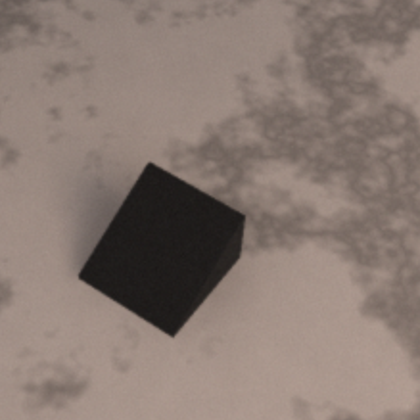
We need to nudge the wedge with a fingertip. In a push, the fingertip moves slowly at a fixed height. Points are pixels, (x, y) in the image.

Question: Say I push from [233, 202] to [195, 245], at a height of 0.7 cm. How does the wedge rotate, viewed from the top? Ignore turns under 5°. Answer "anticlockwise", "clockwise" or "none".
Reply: clockwise
